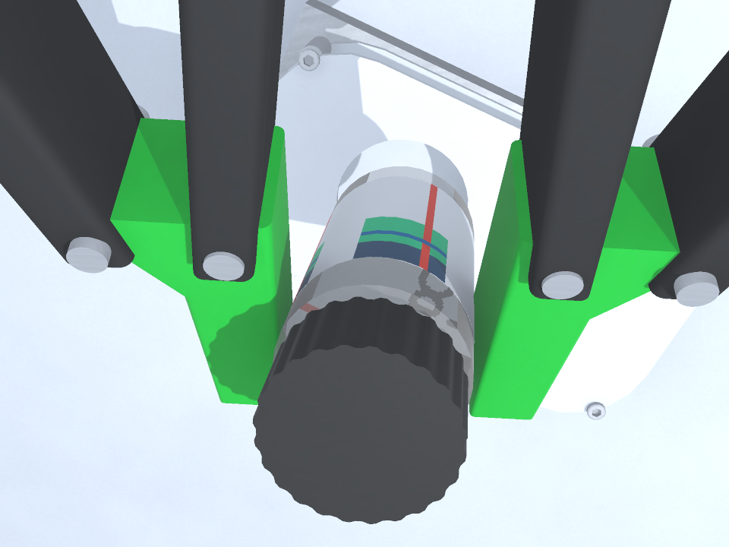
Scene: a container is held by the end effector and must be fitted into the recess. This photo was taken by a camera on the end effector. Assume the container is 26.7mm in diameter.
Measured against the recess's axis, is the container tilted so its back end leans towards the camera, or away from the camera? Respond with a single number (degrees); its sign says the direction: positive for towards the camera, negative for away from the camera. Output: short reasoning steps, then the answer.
Leading end at [402, 231]
50 mm back along its center line: [372, 372]
If it were straight, that would be at [380, 368]
The difference has a component of 5.8 px away from the camera
At about 6.51 px/mm, that's 5.8 / 6.51 = 0.9 mm
Its back end leans asin(0.9 / 50) = 1° that way, so its leading end points towards the camera
Answer: -1

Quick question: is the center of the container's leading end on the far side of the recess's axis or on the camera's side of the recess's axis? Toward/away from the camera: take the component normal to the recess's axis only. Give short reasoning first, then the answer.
Leading end at [402, 231], recess at [401, 203]
Gap along the axis ≈ 27.2 mm
Pushed straight in, it lands at [409, 185]
Its miss has a component of 18.7 px towards the camera
Scale that way ≈ 4.38 px/mm
Offset = 18.7 / 4.38 = 4.3 mm
Answer: Camera's side

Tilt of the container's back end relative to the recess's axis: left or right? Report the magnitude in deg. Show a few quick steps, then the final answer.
Leading end at [402, 231]
50 mm back along its center line: [372, 372]
If it were straight, that would be at [380, 368]
The difference has a component of 7.4 px left
At about 7.55 px/mm, that's 7.4 / 7.55 = 1.0 mm
Its back end leans asin(1.0 / 50) = 1° that way, so its leading end points right
Answer: 1° left
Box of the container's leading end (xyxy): [342, 173, 462, 285]
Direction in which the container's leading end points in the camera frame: [0.12, -0.42, 0.90]
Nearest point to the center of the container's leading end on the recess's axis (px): [393, 251]
